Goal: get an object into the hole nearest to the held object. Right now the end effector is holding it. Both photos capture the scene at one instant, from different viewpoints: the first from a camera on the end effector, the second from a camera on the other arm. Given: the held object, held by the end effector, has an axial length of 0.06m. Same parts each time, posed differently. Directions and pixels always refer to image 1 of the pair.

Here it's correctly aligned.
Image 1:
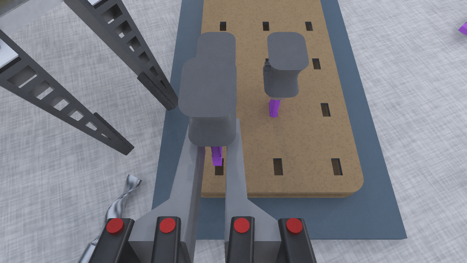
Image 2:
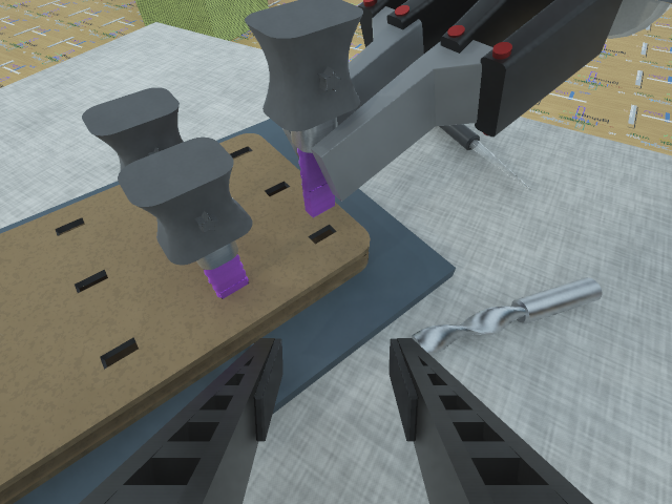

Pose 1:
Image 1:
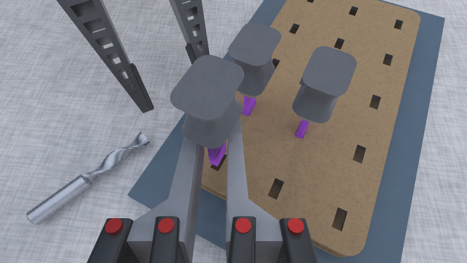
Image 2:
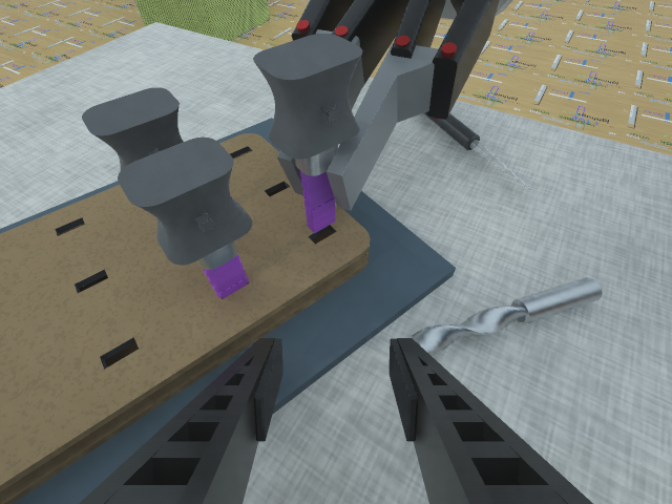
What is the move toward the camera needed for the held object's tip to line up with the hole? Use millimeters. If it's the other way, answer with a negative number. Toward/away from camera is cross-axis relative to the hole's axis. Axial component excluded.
0.0

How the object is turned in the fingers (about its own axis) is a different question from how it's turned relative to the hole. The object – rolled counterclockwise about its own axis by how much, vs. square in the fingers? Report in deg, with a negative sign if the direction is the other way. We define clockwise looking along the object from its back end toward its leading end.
-26.8
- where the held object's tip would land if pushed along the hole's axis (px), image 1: (218, 161)

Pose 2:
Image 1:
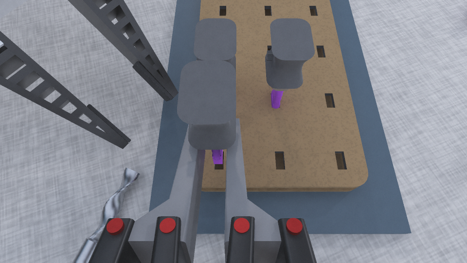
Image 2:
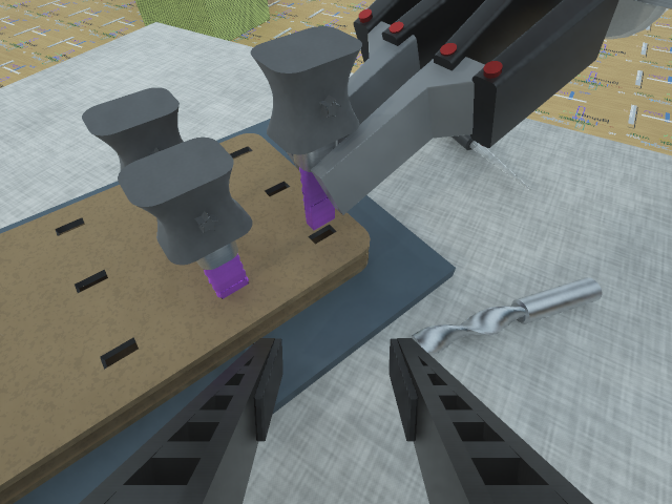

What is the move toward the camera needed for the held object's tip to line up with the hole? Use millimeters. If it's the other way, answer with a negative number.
0.2

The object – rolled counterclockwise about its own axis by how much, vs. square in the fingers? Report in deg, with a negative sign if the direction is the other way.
0.0
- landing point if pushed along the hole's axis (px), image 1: (219, 159)
